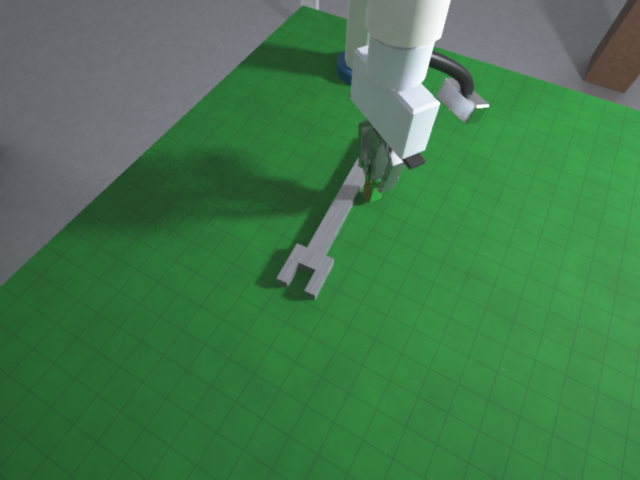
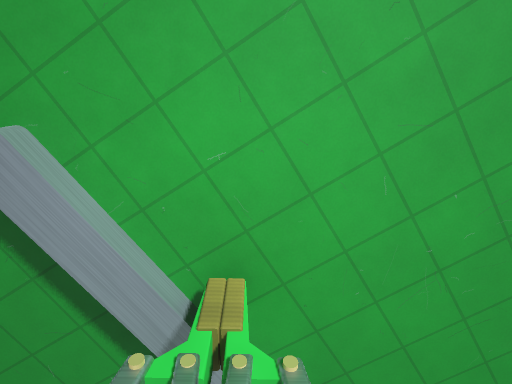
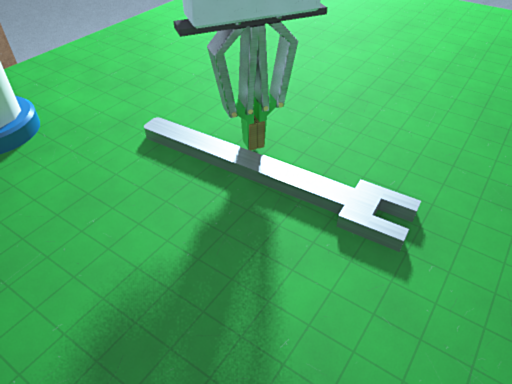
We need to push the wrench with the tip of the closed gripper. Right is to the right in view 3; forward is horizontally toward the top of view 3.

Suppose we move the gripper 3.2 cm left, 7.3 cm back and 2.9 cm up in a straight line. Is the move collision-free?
No.
